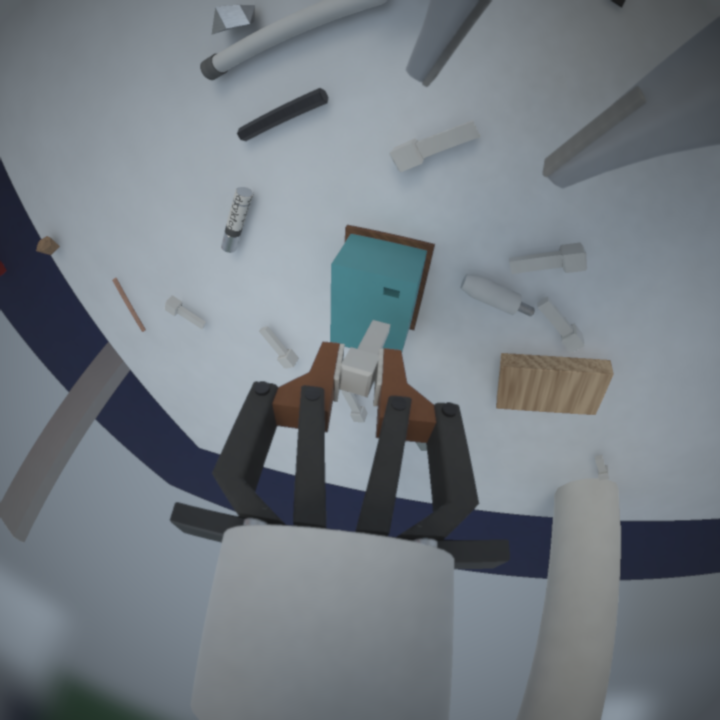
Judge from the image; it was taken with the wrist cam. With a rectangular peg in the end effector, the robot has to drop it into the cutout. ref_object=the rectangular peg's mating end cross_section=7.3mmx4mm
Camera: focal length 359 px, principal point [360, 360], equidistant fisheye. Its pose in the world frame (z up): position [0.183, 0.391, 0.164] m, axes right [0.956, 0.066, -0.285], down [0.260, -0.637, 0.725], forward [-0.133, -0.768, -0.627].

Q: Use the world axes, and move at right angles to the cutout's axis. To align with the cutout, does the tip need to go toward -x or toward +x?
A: -x

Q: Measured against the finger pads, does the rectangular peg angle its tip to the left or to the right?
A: Right

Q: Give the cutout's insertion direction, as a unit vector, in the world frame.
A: [0.00, 0.00, -1.00]

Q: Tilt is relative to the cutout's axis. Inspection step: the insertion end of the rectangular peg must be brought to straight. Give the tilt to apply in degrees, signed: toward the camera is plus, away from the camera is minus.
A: 15°

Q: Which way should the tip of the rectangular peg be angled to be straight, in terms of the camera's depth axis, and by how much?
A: Toward the camera, 15°

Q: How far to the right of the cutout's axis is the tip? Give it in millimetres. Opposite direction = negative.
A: +0.9

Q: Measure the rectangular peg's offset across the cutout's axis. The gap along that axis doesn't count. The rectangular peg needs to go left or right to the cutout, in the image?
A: Left

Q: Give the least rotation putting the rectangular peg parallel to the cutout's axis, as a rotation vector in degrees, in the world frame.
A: [15, 0, 0]

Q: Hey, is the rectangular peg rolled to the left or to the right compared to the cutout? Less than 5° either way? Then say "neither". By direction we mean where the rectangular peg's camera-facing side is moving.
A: neither

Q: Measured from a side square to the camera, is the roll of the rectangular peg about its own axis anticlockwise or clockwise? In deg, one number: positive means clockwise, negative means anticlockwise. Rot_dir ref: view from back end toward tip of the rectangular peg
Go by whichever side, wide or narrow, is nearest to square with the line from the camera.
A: -12

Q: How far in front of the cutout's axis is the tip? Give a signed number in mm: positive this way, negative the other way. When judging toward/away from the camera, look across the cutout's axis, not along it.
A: +4.2

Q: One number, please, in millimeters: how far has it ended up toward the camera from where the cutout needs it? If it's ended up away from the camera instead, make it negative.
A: +4.2 mm

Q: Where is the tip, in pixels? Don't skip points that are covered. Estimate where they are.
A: [380, 326]

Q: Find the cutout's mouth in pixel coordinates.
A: [391, 292]

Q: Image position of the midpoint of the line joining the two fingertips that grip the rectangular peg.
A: [360, 357]

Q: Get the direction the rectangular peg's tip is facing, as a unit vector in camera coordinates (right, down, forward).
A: [0.26, -0.53, 0.81]

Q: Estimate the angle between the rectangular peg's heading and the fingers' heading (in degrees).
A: 17

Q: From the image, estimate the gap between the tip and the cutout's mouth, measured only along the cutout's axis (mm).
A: 27.6

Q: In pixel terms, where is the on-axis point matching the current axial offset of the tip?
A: [376, 332]

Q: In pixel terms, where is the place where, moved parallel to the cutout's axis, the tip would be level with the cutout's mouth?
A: [395, 286]

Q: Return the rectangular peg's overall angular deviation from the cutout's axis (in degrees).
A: 15
